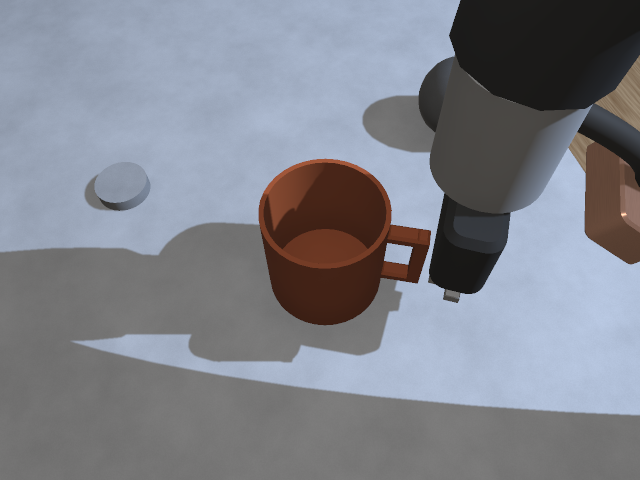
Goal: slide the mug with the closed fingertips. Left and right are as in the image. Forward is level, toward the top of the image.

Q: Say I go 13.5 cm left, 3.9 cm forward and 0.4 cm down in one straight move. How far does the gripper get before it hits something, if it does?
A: About 0.6 cm
